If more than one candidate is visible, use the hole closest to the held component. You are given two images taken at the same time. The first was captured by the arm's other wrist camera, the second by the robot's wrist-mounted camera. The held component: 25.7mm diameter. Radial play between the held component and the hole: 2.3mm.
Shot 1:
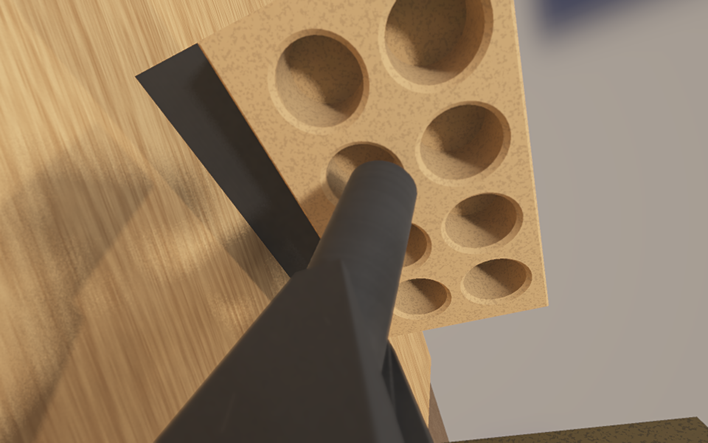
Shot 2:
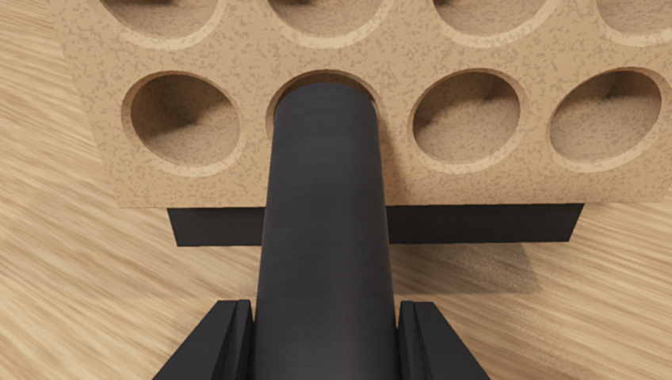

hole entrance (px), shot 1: (362, 181)
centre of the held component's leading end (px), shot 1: (381, 190)
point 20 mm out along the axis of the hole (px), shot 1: (361, 210)
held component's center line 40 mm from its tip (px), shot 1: (354, 274)
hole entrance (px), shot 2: (326, 126)
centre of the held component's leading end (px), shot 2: (325, 123)
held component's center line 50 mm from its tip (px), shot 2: (325, 311)
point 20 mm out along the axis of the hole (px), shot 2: (327, 168)
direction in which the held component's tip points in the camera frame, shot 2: [0.00, -0.78, 0.62]
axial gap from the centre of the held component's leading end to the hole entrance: 11.8 mm
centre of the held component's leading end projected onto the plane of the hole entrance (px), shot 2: (325, 100)
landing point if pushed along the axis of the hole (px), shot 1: (381, 174)
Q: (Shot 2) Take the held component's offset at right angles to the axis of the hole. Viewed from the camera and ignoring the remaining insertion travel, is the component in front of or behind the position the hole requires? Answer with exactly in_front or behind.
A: in_front
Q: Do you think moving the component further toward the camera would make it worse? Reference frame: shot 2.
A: Yes
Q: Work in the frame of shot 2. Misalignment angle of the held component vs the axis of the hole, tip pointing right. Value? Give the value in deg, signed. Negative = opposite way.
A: 0.7
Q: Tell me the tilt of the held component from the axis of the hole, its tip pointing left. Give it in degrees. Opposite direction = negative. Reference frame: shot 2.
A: -0.7
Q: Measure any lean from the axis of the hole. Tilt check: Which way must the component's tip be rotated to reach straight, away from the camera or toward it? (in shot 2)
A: The tip must be rotated 13.1° away from the camera.
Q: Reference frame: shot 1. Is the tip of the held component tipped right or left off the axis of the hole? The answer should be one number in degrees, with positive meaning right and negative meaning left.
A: 12.4
